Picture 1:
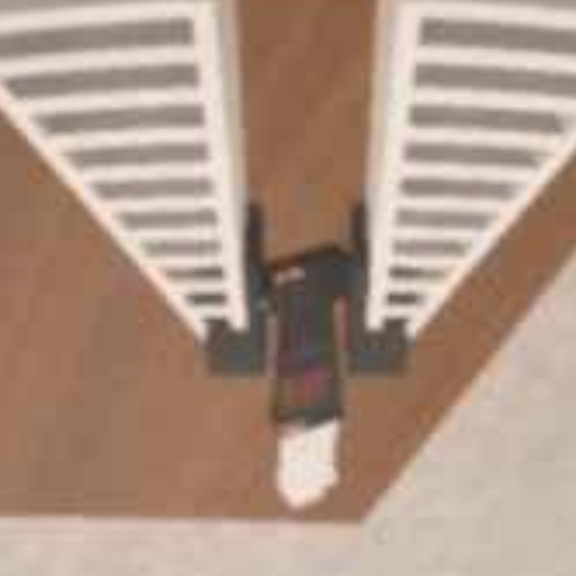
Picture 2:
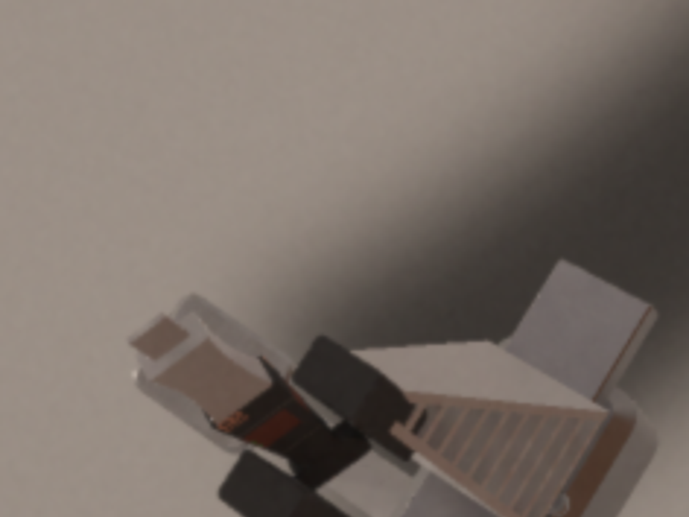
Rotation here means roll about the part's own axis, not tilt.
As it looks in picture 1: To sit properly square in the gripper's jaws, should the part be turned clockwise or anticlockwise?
clockwise
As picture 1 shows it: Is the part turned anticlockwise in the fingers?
yes
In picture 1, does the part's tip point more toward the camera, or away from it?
away
